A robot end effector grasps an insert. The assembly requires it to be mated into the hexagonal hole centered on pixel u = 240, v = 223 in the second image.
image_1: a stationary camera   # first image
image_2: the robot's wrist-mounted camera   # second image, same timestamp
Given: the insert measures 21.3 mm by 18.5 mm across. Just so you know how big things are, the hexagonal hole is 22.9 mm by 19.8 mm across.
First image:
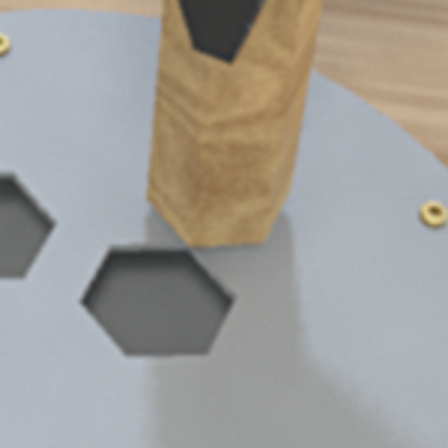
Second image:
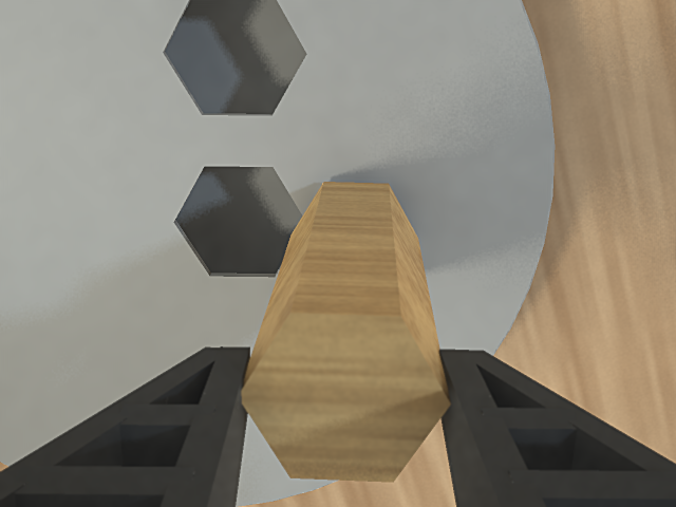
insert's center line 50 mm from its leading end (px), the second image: [345, 368]
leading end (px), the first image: [218, 194]
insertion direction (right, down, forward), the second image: [0.01, -0.35, 0.94]
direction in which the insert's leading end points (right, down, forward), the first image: [0.04, 0.62, 0.78]
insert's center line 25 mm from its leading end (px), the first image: [232, 84]
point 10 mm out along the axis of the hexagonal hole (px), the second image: [233, 242]
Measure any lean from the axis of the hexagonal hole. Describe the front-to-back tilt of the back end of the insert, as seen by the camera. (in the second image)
Leaning toward the camera
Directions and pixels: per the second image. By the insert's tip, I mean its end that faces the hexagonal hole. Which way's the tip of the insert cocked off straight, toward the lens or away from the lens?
Away
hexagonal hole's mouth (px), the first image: [158, 298]
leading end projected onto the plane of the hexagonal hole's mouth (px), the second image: [354, 230]
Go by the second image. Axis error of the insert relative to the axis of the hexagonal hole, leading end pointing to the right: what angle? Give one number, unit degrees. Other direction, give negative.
2
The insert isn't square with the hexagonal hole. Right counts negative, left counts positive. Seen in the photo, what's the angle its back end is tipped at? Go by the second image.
2°
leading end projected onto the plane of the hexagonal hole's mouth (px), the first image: [215, 206]
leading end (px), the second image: [354, 236]
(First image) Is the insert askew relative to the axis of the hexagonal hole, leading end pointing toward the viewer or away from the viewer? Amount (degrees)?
away, 1°
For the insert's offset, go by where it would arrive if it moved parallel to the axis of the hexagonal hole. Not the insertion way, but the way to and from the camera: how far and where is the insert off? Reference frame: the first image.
19 mm too far from the camera
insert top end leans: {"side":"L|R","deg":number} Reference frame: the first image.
{"side":"L","deg":3}
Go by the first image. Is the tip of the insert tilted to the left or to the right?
The tip is tilted to the right.
